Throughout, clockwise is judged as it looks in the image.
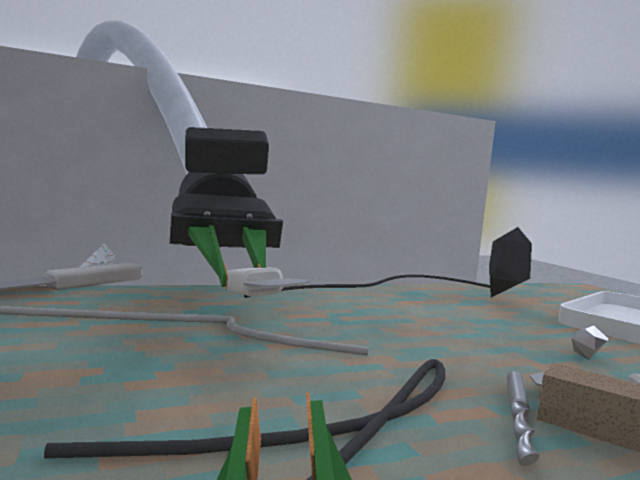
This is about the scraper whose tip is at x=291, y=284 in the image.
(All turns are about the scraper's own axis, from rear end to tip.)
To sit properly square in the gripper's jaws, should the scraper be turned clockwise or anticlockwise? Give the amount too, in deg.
Clockwise, 7°

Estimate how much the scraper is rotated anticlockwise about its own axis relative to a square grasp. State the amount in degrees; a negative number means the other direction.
+7
